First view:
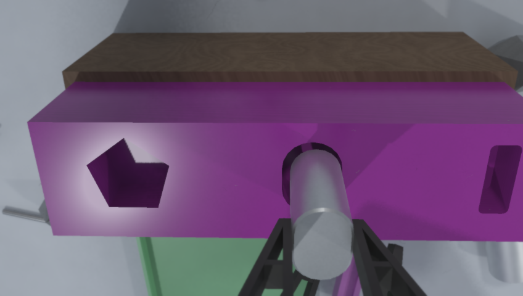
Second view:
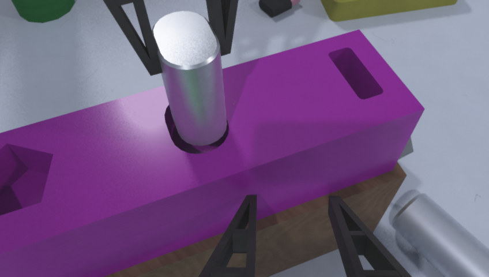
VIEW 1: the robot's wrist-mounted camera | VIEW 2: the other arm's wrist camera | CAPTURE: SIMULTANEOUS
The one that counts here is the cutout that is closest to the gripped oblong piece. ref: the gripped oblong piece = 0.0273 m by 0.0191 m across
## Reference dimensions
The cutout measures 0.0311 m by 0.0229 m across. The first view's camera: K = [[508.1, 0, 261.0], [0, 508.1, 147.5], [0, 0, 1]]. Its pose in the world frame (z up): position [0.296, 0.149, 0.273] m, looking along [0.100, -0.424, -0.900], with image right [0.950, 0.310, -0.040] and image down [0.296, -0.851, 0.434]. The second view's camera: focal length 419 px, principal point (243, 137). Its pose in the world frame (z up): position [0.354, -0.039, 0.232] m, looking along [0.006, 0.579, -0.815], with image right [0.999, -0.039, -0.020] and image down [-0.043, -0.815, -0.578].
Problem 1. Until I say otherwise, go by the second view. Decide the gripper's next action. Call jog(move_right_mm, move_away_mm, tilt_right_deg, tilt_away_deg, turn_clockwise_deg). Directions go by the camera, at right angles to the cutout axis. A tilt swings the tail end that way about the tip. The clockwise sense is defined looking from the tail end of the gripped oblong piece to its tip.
jog(-1.2, -0.2, 0, 0, 0)
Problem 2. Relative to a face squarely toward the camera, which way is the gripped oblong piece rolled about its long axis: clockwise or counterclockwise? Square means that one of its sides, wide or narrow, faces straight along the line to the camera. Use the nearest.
Counterclockwise
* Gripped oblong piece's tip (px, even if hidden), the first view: (315, 180)
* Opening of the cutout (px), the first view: (311, 179)
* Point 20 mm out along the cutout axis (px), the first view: (314, 207)
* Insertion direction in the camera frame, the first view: [0.04, -0.43, 0.90]
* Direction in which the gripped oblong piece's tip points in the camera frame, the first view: [0.04, -0.43, 0.90]
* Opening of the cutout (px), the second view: (196, 121)
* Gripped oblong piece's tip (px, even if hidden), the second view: (199, 118)
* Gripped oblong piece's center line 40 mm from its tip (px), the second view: (185, 40)
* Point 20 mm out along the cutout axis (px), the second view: (190, 87)
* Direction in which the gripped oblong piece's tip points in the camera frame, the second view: [0.02, 0.58, 0.82]
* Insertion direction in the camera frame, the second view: [0.02, 0.58, 0.82]
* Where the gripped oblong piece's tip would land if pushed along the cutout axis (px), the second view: (199, 120)
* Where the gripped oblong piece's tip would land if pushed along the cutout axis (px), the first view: (314, 179)
